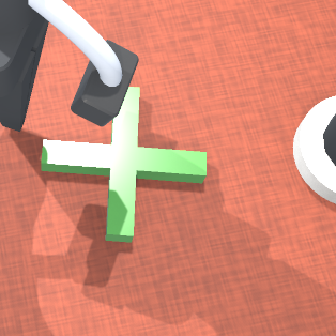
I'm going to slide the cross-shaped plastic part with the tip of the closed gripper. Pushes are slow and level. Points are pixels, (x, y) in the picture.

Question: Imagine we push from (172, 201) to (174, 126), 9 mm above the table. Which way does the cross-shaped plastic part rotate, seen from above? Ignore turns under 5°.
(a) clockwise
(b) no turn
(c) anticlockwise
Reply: c
